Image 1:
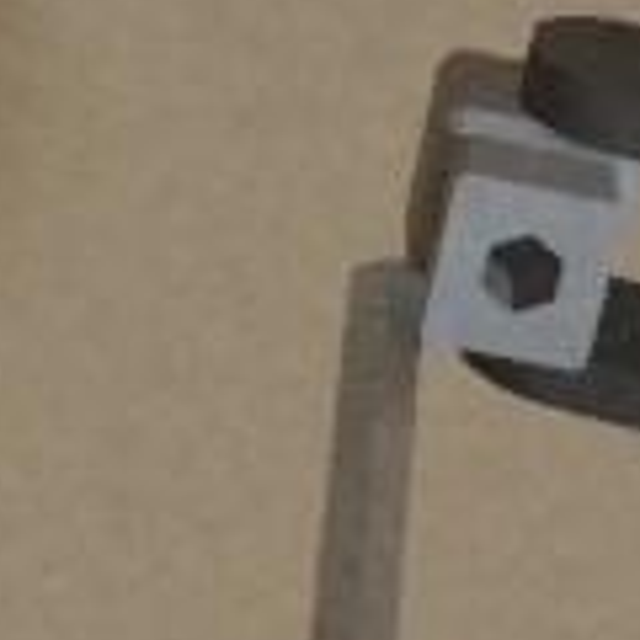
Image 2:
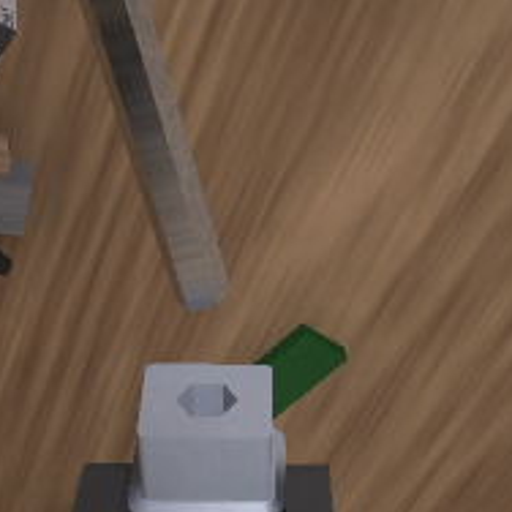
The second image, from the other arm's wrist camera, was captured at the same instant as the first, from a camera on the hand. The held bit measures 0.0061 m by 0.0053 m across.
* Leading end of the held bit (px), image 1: [385, 287]
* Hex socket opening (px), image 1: [522, 274]
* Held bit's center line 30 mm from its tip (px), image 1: [358, 573]
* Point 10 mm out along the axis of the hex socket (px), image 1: [525, 331]
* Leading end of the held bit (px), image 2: [204, 297]
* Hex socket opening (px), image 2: [206, 399]
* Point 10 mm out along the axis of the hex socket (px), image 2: [204, 319]
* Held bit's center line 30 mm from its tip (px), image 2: [122, 32]
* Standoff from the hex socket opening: 6.1 mm
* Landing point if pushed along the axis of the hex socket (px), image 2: [205, 344]
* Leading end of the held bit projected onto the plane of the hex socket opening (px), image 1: [387, 253]
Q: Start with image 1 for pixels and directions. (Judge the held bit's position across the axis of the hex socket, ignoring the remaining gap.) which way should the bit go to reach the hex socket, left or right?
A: right
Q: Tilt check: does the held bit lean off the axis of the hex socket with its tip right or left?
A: Right
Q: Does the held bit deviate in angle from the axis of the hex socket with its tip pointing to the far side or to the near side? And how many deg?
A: Near side, 13.0°
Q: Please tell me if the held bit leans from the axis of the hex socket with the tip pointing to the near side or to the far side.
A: Near side
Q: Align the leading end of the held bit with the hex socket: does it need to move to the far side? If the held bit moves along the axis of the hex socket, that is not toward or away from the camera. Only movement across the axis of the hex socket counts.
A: Yes
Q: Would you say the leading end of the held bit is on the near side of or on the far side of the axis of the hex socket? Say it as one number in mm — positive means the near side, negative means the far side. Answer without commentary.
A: 1.7
